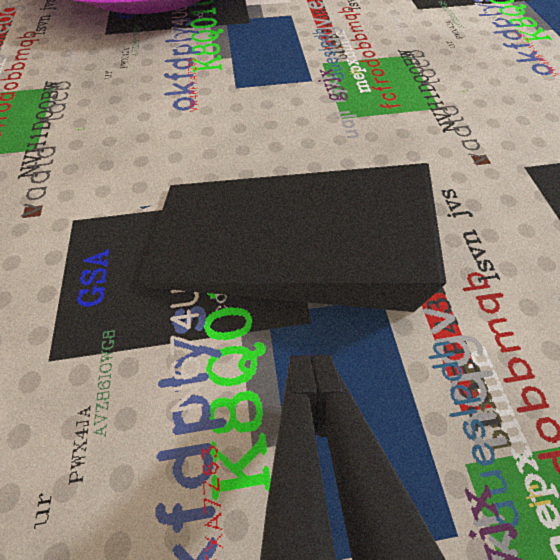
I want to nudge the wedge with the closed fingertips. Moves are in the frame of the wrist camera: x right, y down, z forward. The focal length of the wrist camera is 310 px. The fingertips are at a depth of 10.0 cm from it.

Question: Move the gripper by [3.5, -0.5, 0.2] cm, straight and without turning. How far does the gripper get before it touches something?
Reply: All the way

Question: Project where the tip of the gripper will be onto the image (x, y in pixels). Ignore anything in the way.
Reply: [417, 358]
